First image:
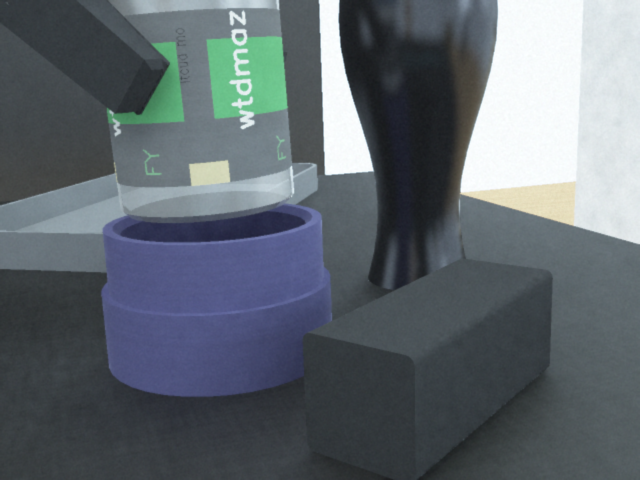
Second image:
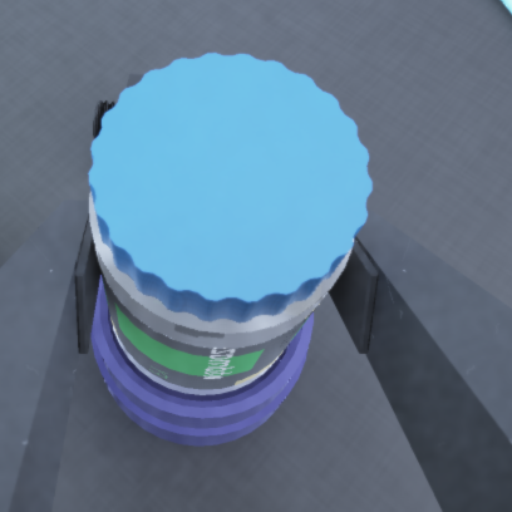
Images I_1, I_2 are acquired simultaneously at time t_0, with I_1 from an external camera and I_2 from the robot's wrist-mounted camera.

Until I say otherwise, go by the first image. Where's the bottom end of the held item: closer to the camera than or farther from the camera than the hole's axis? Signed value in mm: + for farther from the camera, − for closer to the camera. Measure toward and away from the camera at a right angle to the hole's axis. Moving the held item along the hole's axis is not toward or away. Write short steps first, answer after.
The first image: leading end at x=209, y=205, hole at x=213, y=220
The second image: leading end at x=200, y=302, hole at x=201, y=302
Let g be the gap along the axis, d the offset away from the first image's camera, and s the offset to the right in the first image
s ≈ -1.1 mm
In the first image it looks 4.4 mm out along the axis: 0.98 g + 0.19 d = 4.4
In the second image it looks -0.2 mm out along the axis: 0.32 g - 0.66 d + 0.68 s = -0.2
Solving: g = 4.3 mm, d = 1.2 mm
So: +1.2

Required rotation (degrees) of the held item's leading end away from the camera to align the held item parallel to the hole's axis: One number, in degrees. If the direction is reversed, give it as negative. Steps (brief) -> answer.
If it were straight, the held item would be seen about 80° from end-on
It's seen about 80° from end-on
Its upper end leans 80 - 80 = 0°
So: 0

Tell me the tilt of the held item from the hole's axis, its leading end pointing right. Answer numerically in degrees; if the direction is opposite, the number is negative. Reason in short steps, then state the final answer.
Leading end at x=209, y=205
50 mm back along its center line: x=189, y=27
If it were straight, that would be at x=196, y=27
The difference has a component of 7.0 px left
At about 3.67 px/mm, that's 7.0 / 3.67 = 1.9 mm
Its upper end leans asin(1.9 / 50) = 2° that way, so its leading end points right
So: +2
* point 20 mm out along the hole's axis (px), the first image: x=209, y=151
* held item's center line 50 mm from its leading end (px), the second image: x=215, y=231
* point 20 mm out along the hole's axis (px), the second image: x=203, y=276
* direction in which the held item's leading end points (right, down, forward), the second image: [0.00, 0.44, 0.90]
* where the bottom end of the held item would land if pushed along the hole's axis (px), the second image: x=200, y=307
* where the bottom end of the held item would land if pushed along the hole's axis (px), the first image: x=210, y=219
